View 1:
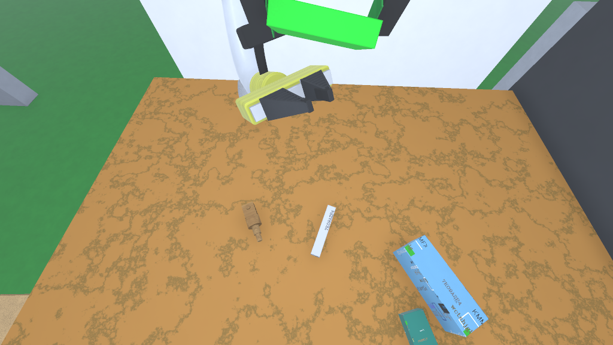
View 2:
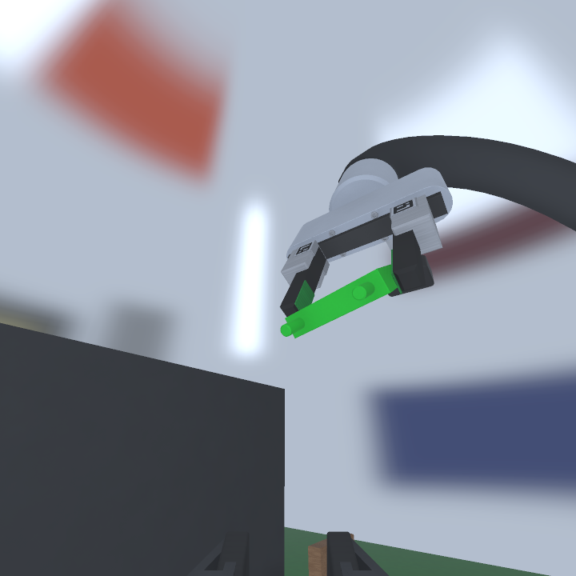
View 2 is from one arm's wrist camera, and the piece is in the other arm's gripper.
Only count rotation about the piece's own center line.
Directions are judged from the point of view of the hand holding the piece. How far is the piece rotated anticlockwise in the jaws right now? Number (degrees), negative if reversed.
-10

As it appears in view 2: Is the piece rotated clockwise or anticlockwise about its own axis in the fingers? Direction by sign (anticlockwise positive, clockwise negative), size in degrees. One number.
10

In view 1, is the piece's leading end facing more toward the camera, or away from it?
Away

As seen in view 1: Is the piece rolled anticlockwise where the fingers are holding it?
No

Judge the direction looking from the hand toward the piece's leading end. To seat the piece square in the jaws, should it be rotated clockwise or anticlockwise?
Anticlockwise
